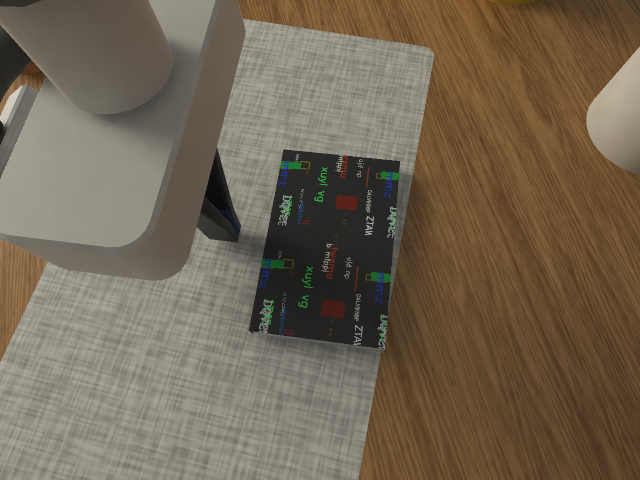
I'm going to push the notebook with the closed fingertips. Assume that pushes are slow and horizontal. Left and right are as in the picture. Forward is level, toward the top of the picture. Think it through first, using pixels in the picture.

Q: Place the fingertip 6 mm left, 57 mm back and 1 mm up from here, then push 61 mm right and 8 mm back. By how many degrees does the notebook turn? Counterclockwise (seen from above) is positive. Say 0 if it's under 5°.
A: Center of mass: [329, 243]
Path: [209, 308] to [297, 320]
Looking along the push, its line passes 58 mm right of the center of mass.
Pushing on the right turns it counterclockwise.
Answer: 21
